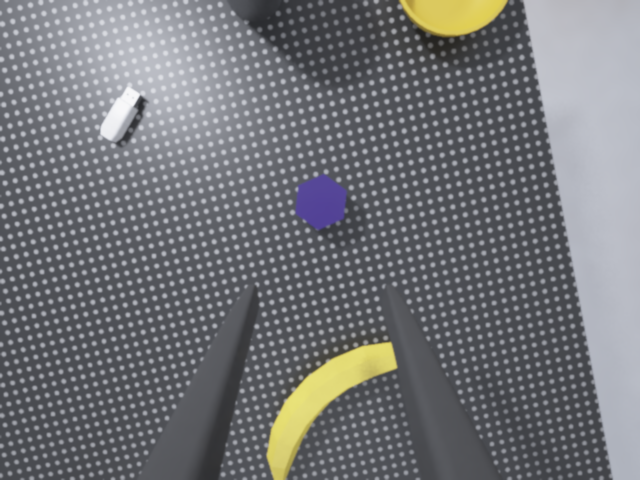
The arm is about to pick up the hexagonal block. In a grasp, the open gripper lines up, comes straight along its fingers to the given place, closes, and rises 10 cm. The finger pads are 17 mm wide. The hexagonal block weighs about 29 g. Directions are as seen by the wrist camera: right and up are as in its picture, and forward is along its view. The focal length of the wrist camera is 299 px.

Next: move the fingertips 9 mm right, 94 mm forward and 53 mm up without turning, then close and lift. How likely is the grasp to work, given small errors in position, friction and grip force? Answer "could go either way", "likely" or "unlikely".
likely
